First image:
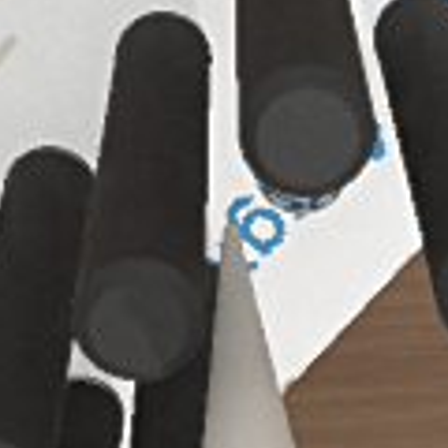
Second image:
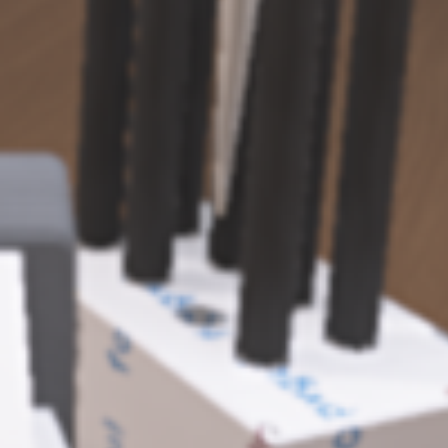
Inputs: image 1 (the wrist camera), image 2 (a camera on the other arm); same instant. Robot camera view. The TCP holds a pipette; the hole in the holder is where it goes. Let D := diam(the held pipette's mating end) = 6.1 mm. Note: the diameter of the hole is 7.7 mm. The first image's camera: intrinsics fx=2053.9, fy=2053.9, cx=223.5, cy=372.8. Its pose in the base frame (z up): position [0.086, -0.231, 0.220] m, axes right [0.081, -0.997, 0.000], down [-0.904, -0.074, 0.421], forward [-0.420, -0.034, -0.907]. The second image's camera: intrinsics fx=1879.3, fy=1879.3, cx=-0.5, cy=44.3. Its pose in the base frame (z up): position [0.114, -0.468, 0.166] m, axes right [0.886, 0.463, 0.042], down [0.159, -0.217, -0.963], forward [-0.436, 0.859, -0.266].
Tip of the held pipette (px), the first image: x=230, y=231
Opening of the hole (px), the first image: x=301, y=170
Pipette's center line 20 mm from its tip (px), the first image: x=239, y=332
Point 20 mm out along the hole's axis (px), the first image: x=311, y=262
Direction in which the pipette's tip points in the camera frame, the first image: [-0.02, -0.40, 0.92]
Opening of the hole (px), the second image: x=201, y=316
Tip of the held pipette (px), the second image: x=218, y=213
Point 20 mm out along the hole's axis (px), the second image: x=211, y=178
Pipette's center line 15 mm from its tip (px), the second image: x=228, y=110
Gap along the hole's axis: 13.1 mm
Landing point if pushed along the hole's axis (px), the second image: x=211, y=301
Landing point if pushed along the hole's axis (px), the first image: x=230, y=172

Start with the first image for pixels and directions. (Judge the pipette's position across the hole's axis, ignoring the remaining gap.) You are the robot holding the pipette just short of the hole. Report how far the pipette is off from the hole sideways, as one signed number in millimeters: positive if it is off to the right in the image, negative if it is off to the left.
-5.7 mm

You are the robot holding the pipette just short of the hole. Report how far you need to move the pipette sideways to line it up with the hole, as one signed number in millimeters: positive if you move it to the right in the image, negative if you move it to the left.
+5.7 mm
